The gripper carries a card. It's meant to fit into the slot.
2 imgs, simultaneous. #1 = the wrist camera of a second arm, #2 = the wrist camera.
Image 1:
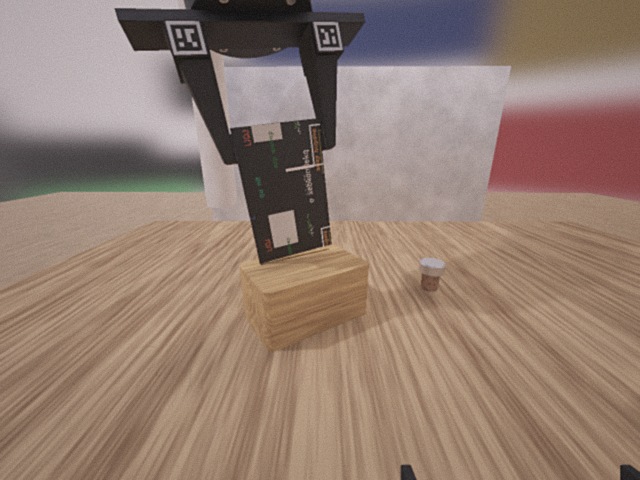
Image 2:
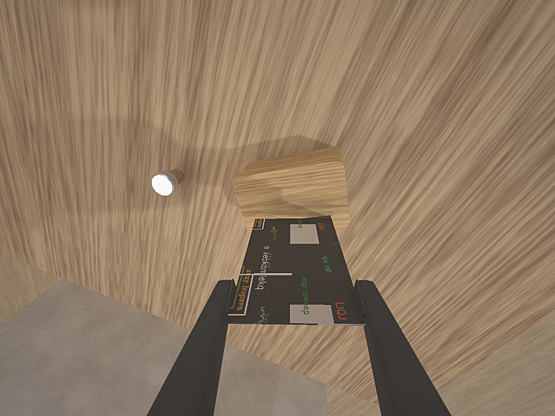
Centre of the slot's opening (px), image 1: [297, 256]
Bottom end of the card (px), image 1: [297, 253]
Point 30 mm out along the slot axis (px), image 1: [296, 215]
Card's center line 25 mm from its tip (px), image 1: [292, 220]
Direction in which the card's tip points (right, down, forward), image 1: [0.11, 0.92, 0.38]
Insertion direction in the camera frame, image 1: [0.00, 0.95, 0.32]
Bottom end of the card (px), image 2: [292, 218]
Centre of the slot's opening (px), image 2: [292, 221]
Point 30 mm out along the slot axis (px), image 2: [286, 245]
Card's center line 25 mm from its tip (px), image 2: [293, 238]
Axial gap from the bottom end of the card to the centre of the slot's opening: 4 mm
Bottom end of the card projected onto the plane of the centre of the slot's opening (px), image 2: [293, 216]
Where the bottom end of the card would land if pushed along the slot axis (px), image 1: [297, 258]
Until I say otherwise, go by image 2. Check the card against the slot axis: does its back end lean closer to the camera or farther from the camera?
Closer
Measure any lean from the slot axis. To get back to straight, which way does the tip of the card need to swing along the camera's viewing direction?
Toward the camera
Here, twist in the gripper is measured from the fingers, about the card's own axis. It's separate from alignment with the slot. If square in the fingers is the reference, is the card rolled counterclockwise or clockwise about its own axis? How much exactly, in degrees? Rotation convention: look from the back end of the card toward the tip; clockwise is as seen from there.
0°
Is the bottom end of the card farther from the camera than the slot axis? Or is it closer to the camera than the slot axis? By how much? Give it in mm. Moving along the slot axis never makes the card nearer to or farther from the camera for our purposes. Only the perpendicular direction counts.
4 mm closer
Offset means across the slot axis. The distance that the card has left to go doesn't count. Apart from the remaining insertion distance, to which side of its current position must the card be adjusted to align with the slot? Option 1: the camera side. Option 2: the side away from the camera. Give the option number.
2
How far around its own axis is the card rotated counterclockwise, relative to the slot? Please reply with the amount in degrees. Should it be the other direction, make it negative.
-10
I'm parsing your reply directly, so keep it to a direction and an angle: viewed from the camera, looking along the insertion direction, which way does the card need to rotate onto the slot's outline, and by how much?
counterclockwise 10°
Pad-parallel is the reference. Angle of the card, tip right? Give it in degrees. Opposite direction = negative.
0
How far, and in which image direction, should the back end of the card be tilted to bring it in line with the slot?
7° to the left
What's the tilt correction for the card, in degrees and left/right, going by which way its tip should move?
7° right
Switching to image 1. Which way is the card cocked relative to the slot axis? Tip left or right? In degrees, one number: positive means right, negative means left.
7
